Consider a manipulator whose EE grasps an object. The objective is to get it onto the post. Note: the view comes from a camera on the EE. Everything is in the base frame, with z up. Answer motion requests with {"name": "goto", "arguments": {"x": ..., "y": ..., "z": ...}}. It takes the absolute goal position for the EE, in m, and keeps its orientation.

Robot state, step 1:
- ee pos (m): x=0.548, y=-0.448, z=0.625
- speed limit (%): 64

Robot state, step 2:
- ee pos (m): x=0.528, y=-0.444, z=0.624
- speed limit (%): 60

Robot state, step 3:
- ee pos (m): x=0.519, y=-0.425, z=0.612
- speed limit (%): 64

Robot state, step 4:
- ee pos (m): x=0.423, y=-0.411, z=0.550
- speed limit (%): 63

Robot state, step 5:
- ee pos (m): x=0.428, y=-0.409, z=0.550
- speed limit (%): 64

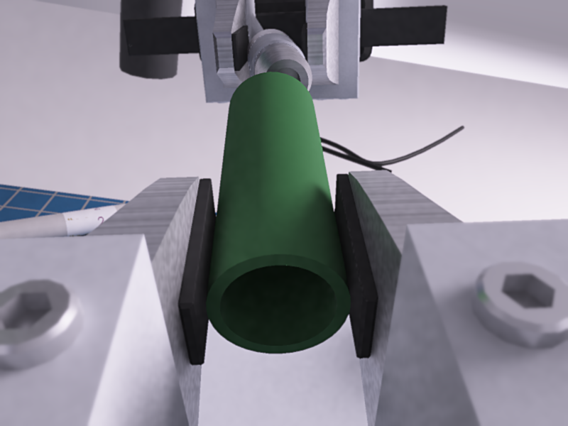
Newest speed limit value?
64%
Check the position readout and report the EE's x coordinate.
0.428 m
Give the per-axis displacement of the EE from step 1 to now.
x=-0.120, y=0.039, z=-0.075
